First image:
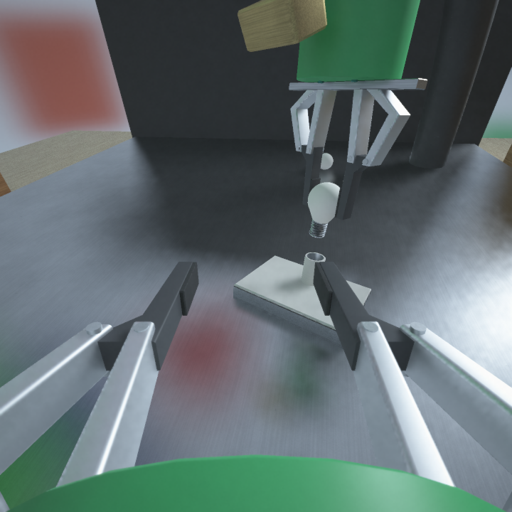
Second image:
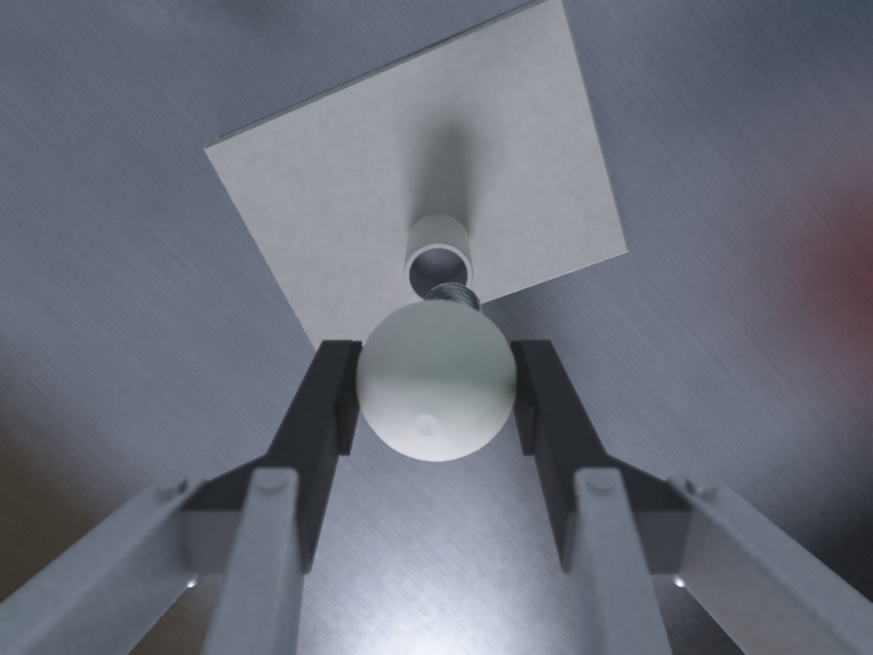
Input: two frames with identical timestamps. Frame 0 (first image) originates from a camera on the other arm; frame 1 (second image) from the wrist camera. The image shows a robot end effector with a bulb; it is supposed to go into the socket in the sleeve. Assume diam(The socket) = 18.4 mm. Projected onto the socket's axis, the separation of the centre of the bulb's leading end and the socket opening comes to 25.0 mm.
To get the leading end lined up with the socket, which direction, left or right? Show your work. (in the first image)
Leading end at (316, 234), socket at (315, 256)
Gap along the axis ≈ 25.0 mm
Pushed straight in, it lands at (312, 255)
Its miss has a component of 2.7 px left
Scale that way ≈ 0.94 px/mm
Offset = 2.7 / 0.94 = 2.9 mm
Final answer: right
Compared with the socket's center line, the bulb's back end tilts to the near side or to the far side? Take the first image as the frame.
near side
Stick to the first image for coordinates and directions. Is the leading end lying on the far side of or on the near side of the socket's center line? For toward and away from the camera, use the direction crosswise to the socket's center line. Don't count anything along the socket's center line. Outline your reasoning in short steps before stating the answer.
The first image: leading end at (316, 234), socket at (315, 256)
The second image: leading end at (452, 309), socket at (438, 276)
Let g be the gap along the axis, d the offset away from the first image's camera, and s the offset to the right in the first image
s ≈ -2.9 mm
In the first image it looks 23.5 mm out along the axis: 0.9 g + 0.44 d = 23.5
In the second image it looks 3.7 mm across the axis (right is positive): 0.63 d - 0.78 s = 3.7
Solving: g = 25.0 mm, d = 2.3 mm
Final answer: far side
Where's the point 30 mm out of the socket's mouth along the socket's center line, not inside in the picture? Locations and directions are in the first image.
(320, 231)
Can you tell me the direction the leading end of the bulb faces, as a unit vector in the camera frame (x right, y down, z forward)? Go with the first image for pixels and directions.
[-0.12, 0.83, 0.55]
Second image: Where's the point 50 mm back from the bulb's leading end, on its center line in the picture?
(429, 410)
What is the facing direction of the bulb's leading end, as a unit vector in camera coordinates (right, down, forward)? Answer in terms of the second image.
[0.11, -0.43, 0.90]
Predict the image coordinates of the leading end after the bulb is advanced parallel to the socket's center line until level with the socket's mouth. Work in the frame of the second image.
(450, 275)
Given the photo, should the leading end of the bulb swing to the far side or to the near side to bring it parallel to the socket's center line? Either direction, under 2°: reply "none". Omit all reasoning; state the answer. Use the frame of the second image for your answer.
none
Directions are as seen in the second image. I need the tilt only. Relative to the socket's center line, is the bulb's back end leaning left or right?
left
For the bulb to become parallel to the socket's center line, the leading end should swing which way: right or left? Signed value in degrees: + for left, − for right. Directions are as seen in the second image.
+7
